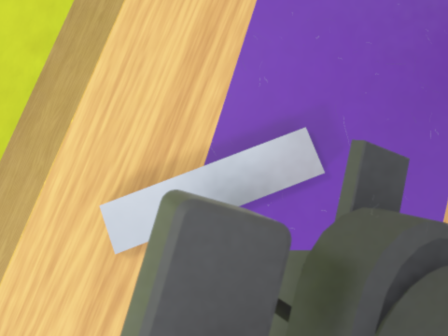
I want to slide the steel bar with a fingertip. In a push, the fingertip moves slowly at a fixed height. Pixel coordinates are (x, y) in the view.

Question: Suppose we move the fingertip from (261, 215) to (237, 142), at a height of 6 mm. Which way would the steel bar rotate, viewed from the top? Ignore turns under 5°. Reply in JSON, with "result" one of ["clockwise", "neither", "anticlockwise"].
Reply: {"result": "anticlockwise"}
